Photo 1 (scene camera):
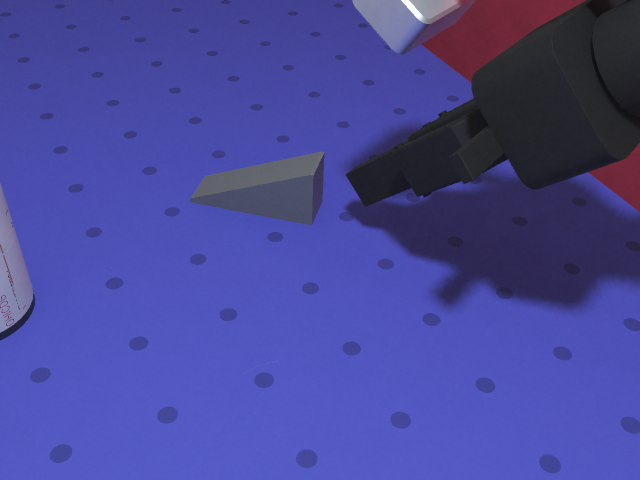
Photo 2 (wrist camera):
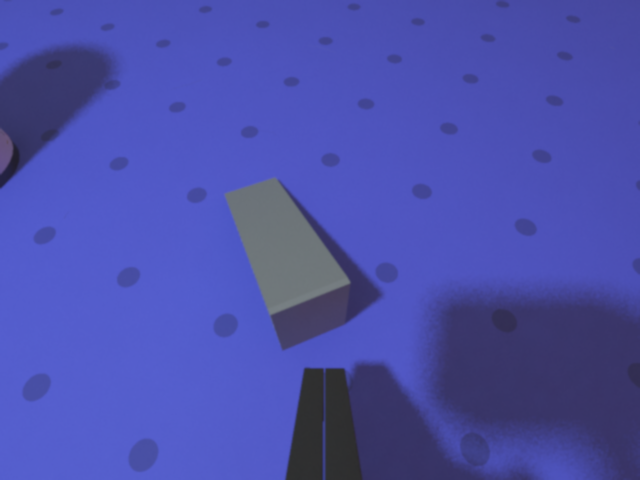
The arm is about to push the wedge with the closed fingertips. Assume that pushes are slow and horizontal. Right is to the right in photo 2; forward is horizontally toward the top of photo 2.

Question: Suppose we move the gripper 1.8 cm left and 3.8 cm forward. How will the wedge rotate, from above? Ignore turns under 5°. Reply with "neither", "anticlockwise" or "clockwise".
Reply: clockwise

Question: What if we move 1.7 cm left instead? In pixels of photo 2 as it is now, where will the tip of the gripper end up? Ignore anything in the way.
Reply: (258, 404)

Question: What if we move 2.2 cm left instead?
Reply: (240, 404)

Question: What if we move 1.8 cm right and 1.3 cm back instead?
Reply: (399, 463)
